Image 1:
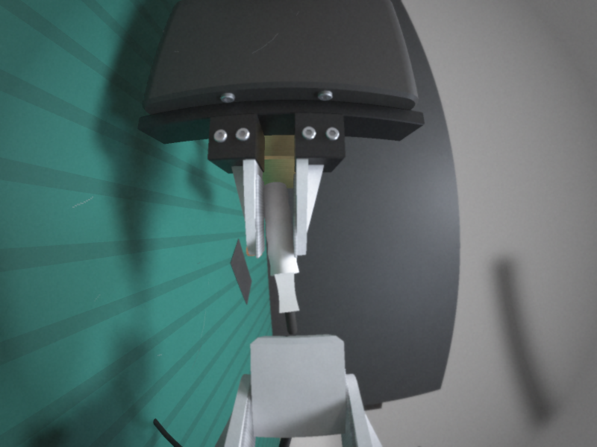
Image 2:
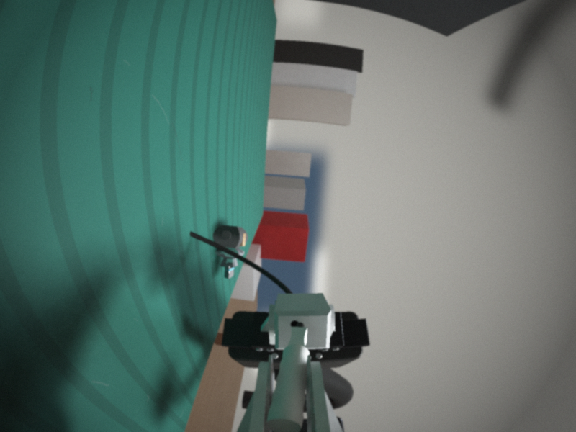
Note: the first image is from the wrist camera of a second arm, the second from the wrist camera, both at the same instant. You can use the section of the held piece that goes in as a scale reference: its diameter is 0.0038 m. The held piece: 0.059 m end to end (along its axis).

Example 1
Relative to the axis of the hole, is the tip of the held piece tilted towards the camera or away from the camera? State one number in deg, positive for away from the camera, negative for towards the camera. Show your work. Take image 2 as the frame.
If it were straight, the held piece would be seen about 24° from end-on
It's seen about 34° from end-on
Its back end leans 34 - 24 = 10° away from the camera, so its tip points towards the camera
Answer: -10
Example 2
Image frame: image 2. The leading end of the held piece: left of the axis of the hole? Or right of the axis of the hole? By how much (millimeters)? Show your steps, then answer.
Tip at (300, 324), hole at (294, 324)
Gap along the axis ≈ 0.9 mm
Pushed straight in, it lands at (300, 323)
Its miss has a component of 5.8 px right
Scale that way ≈ 2.0 px/mm
Offset = 5.8 / 2.0 = 2.9 mm
Answer: 2.9 mm right
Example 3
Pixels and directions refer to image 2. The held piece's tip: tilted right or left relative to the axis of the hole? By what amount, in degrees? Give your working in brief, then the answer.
Tip at (300, 324)
50 mm back along its center line: (287, 404)
If it were straight, that would be at (306, 387)
The difference has a component of 20.3 px left
At about 3.29 px/mm, that's 20.3 / 3.29 = 6.2 mm
Its back end leans asin(6.2 / 50) = 7° that way, so its tip points right
Answer: 7 degrees right
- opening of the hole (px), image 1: (285, 336)
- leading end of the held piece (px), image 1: (292, 333)
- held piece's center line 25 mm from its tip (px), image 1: (284, 269)
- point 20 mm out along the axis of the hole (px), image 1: (284, 285)
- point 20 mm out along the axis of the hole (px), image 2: (295, 342)
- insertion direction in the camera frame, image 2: [0.01, 0.06, 1.00]
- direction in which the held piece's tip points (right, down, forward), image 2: [0.13, -0.11, 0.99]
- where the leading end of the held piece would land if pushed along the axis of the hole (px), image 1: (292, 336)
